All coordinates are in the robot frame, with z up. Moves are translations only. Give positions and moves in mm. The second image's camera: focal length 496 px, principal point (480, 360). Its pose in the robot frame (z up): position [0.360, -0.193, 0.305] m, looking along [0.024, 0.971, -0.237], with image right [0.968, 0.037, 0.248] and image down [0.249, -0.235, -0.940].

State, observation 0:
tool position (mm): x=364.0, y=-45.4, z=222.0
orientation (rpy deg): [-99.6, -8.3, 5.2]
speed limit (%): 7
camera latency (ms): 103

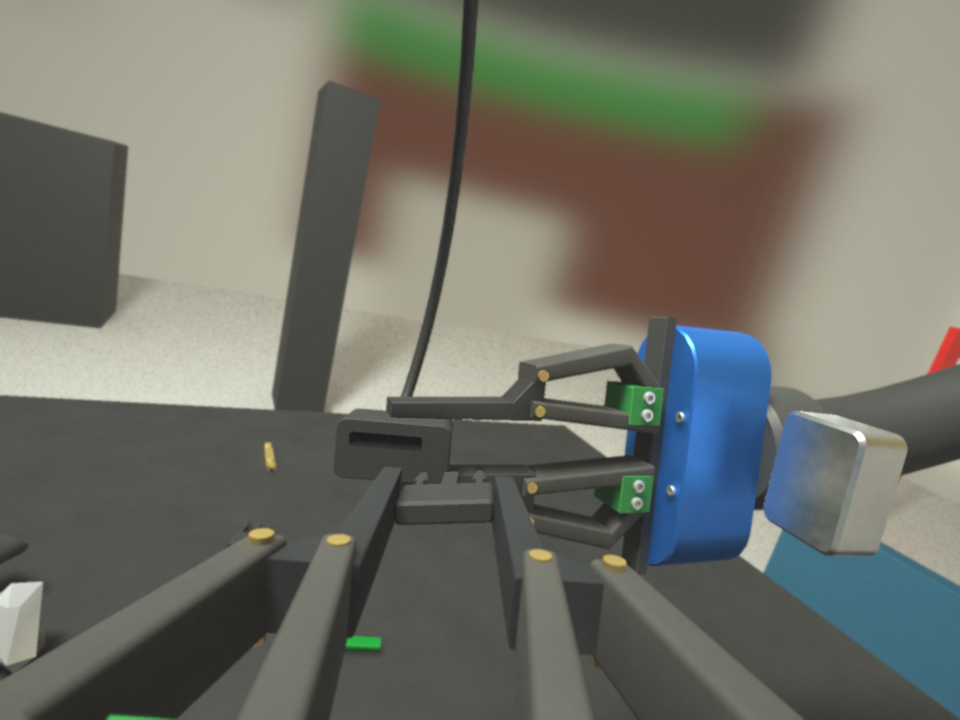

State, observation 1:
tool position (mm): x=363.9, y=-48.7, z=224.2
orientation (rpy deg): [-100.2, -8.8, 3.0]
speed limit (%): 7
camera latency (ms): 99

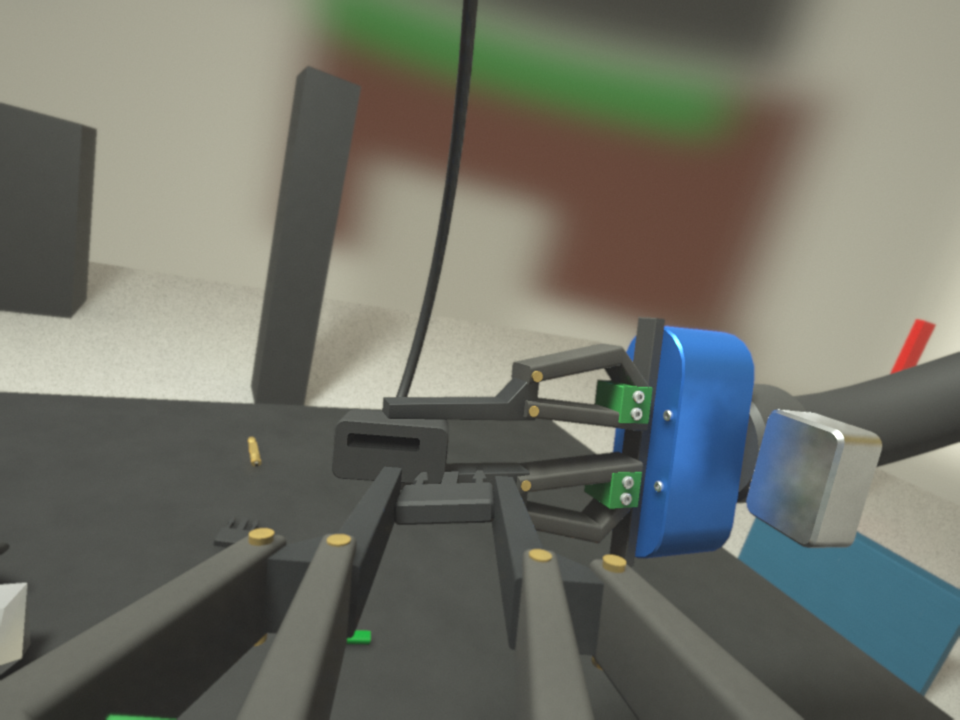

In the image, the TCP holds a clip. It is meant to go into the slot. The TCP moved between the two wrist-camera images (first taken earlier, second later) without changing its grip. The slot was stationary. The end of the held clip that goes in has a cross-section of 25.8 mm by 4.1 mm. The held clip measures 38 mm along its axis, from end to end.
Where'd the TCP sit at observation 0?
x=364.0, y=-45.4, z=222.0
